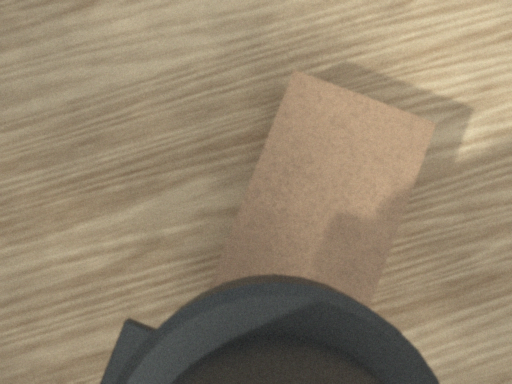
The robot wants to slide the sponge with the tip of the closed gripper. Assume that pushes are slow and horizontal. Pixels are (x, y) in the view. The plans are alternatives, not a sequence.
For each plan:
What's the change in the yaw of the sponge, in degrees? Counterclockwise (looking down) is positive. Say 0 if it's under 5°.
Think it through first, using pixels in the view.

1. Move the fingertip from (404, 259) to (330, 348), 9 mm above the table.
Center of mass: (319, 206)
Looking along the push, its line passes 47 mm left of the center of mass.
Pushing on the left turns it clockwise.
Answer: -12

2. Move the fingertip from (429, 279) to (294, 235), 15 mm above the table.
Center of mass: (319, 206)
Looking along the push, its line passes 16 mm left of the center of mass.
Pushing on the left turns it clockwise.
Answer: -28

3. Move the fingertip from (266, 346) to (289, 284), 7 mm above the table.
Center of mass: (319, 206)
The line of the push goes through the center of mass.
That leaves almost no lever to turn it.
Answer: 0
